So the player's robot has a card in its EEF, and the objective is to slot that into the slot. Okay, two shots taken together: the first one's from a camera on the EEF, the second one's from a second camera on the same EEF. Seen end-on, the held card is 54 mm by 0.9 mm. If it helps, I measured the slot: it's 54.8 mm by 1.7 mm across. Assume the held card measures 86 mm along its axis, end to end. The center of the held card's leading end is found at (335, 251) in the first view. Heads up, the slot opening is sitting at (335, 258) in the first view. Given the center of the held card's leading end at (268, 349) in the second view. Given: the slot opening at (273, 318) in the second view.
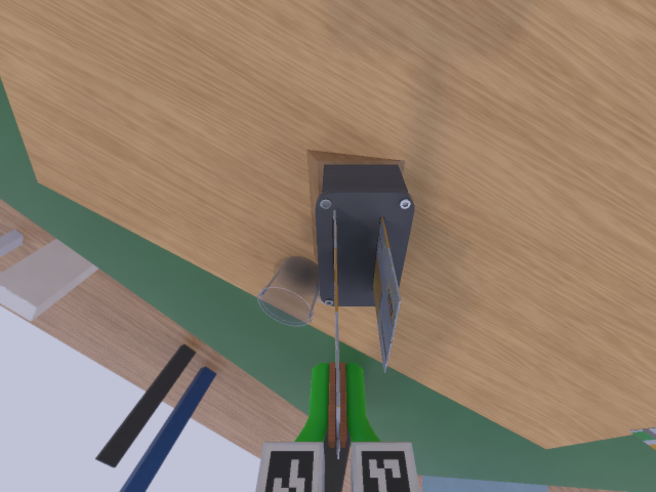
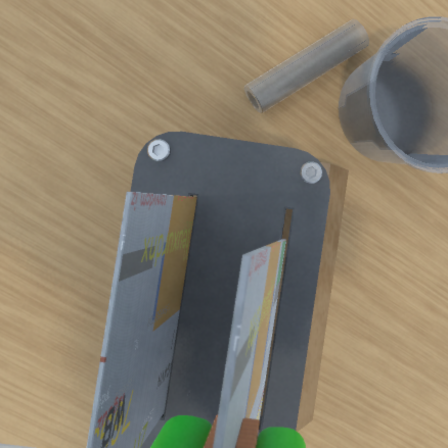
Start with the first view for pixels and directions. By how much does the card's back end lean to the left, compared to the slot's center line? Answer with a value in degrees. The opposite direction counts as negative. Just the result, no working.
-1

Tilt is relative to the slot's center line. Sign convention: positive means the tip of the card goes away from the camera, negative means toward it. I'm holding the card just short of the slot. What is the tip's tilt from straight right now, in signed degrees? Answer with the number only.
-2

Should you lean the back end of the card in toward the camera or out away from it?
toward

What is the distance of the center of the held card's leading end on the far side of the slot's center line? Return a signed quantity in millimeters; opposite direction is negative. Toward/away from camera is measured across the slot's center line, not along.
-7.1
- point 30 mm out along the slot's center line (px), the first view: (334, 301)
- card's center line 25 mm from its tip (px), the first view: (335, 287)
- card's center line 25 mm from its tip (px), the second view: (259, 375)
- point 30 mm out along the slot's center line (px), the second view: (264, 349)
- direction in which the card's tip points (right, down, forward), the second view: [-0.05, 0.07, 1.00]
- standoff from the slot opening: 2.0 mm
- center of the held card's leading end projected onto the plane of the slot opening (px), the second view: (268, 347)
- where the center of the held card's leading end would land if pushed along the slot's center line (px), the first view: (335, 248)

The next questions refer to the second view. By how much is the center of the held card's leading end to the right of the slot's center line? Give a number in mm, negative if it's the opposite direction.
-1.1

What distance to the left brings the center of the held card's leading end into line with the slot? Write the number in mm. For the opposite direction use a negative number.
-1.1
